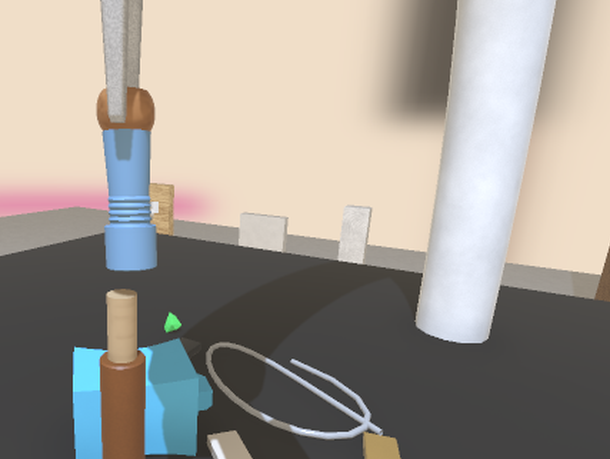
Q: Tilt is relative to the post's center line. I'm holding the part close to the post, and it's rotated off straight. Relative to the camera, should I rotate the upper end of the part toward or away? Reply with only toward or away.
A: toward

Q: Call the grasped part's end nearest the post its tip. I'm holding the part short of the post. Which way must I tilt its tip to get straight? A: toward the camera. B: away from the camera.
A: B

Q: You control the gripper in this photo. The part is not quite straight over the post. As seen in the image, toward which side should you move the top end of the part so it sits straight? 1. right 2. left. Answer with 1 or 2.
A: 1

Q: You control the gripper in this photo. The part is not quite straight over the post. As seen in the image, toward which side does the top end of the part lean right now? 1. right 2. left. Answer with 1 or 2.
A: 2

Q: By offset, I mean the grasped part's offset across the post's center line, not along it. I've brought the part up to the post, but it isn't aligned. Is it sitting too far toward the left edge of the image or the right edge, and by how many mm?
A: The right edge, 3.3 mm

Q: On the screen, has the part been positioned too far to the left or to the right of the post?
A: It has been positioned too far to the right.

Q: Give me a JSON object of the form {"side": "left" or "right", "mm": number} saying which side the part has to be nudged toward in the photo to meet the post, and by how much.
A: {"side": "left", "mm": 3.3}
